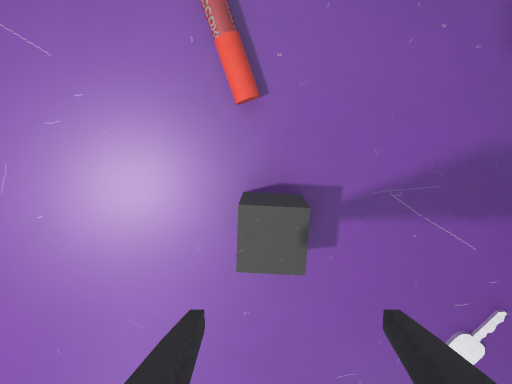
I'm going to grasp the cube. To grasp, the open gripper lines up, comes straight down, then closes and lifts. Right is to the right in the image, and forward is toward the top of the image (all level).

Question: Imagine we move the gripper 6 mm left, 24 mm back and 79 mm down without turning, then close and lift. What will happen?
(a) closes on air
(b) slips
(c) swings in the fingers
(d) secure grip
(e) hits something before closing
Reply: a

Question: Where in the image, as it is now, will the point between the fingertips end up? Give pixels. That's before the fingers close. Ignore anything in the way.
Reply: (271, 279)

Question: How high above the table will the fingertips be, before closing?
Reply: 31 mm

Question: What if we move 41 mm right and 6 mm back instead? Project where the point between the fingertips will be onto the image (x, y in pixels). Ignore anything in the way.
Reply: (407, 335)

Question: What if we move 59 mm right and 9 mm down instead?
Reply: (446, 307)

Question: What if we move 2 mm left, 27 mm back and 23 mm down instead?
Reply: (282, 342)

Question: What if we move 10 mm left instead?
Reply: (265, 318)
